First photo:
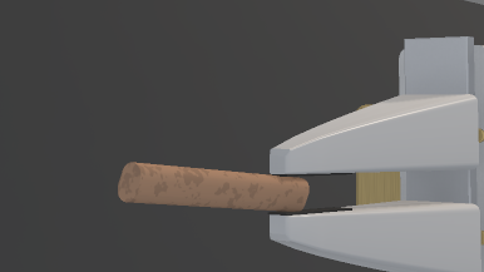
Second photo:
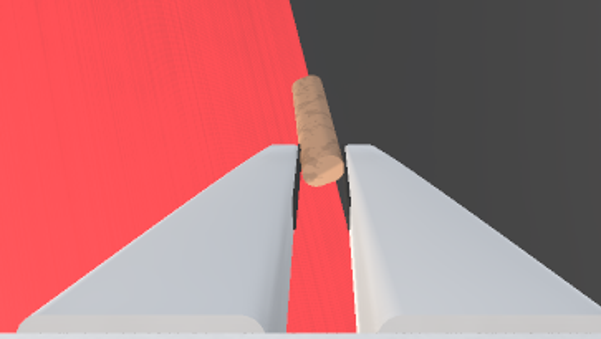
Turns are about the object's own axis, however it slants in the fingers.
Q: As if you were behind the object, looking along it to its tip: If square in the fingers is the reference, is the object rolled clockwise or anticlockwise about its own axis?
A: Anticlockwise

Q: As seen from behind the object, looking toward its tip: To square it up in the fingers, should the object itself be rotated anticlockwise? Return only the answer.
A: No

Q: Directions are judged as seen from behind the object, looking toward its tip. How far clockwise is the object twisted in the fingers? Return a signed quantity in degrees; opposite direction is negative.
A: -19
